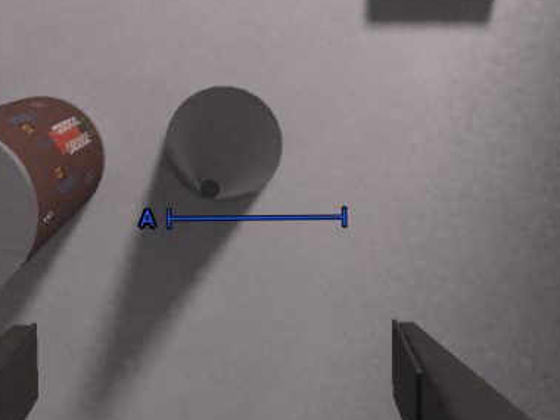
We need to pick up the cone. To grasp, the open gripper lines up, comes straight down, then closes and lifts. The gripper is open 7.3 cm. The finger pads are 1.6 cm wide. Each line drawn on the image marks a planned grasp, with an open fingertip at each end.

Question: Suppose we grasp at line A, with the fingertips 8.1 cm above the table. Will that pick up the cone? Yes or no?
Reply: No
